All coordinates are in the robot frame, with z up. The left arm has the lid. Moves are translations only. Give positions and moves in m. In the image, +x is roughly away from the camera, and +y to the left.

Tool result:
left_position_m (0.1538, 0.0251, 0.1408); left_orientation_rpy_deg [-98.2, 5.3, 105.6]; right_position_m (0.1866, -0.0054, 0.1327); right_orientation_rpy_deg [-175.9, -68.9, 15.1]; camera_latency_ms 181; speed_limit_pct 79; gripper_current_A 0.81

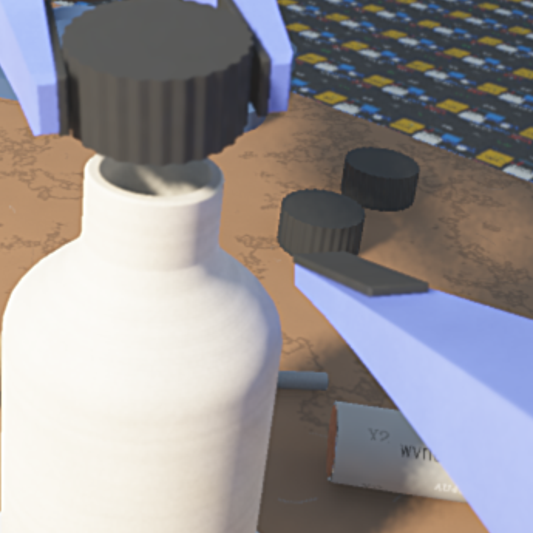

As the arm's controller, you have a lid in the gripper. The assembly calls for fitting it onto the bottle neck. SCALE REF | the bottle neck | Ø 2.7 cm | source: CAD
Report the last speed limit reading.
79%
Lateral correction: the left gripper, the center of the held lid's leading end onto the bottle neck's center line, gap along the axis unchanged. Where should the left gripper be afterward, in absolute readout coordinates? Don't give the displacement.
(0.1539, 0.0247, 0.1408)
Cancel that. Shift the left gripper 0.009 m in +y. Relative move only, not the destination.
(0.0000, 0.0090, 0.0000)
